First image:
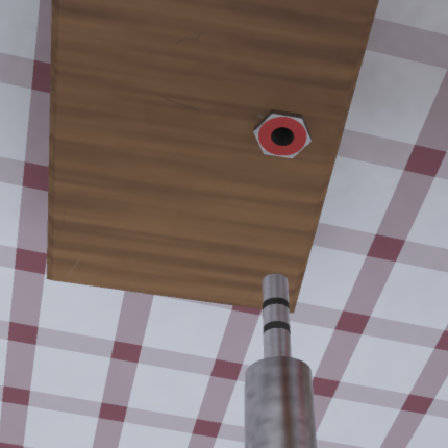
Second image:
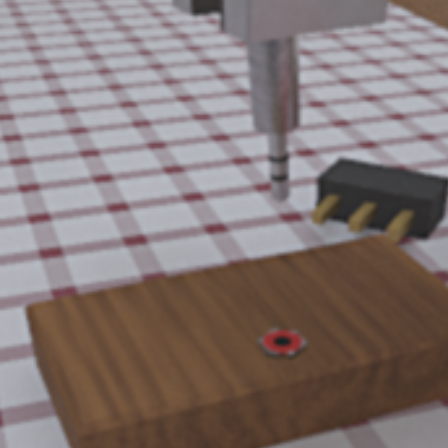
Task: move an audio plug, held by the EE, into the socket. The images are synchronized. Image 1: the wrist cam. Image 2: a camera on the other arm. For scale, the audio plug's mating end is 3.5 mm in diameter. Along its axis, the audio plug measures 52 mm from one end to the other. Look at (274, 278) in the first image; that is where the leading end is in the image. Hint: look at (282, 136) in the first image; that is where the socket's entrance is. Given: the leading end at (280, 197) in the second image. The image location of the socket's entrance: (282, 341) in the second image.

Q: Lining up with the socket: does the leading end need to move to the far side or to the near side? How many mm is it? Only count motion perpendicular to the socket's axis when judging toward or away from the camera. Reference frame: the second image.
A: 0.4 mm to the far side
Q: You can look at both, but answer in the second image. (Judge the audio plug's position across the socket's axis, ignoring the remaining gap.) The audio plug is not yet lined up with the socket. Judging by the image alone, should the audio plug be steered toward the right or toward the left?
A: Toward the right
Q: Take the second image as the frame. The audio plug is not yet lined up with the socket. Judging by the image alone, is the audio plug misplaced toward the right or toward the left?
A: Toward the left
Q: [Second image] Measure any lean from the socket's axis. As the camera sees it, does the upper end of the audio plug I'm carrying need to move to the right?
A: Yes
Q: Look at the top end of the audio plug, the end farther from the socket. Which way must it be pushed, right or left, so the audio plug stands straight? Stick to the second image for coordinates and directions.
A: Right
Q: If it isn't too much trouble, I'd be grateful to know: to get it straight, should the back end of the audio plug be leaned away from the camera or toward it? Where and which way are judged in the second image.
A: Away
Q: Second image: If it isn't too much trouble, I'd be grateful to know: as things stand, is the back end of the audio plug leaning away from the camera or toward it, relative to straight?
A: Toward
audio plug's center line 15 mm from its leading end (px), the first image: (278, 382)
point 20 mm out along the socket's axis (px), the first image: (278, 217)
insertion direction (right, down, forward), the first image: [0.02, -0.53, 0.85]
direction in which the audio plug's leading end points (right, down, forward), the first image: [-0.05, -0.63, 0.77]
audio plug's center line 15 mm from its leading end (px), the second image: (276, 117)
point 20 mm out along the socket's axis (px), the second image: (284, 252)
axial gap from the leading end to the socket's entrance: 31.0 mm
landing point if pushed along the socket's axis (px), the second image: (277, 342)
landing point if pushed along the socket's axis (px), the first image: (281, 141)
